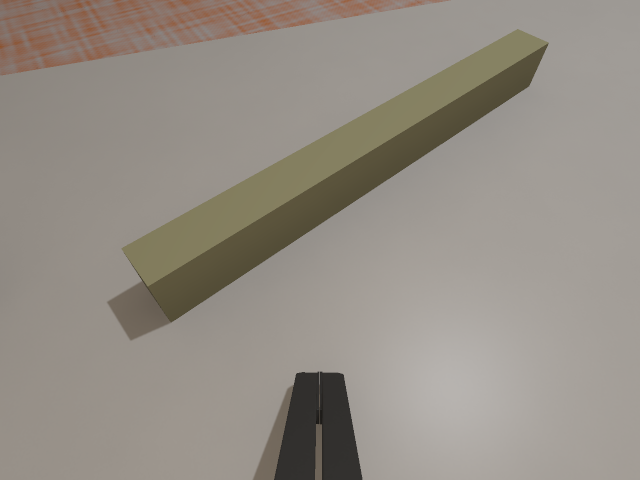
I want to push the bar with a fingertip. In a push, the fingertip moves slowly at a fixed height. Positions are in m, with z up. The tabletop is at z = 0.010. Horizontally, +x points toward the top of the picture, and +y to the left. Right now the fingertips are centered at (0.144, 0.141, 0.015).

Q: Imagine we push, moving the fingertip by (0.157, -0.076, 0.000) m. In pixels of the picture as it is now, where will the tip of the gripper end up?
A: (457, 91)

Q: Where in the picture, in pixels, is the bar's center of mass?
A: (380, 145)

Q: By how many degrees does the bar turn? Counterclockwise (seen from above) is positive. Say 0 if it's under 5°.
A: 10

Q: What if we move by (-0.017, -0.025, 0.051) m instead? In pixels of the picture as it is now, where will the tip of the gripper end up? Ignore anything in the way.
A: (449, 380)
